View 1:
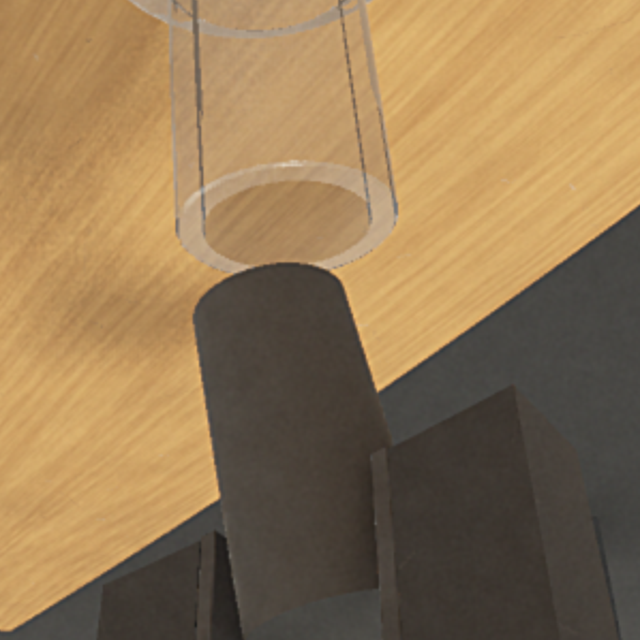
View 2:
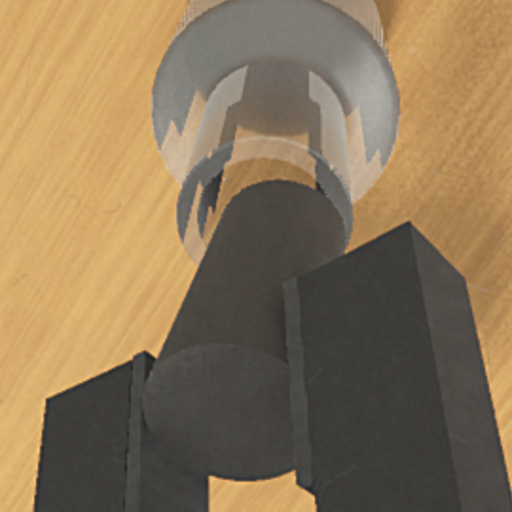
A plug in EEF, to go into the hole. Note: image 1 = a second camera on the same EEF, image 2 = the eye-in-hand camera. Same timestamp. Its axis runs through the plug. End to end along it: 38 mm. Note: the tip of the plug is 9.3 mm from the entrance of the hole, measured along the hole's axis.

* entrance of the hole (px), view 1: (287, 226)
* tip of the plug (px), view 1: (269, 308)
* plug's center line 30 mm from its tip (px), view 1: (327, 556)
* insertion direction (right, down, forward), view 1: [-0.10, -0.80, 0.59]
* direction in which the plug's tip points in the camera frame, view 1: [-0.22, -0.72, 0.66]
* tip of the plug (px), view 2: (282, 235)
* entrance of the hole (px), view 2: (264, 220)
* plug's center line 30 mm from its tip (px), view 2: (244, 372)
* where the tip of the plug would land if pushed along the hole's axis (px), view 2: (284, 208)
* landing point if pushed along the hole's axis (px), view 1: (263, 236)

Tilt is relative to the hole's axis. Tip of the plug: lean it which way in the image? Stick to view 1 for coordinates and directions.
Right

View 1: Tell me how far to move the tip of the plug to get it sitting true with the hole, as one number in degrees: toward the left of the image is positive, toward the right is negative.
-7°

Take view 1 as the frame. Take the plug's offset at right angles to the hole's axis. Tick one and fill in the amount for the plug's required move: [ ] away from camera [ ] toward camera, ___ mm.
Toward camera, 1.8 mm

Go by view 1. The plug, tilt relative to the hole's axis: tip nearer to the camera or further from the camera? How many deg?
further, 6°
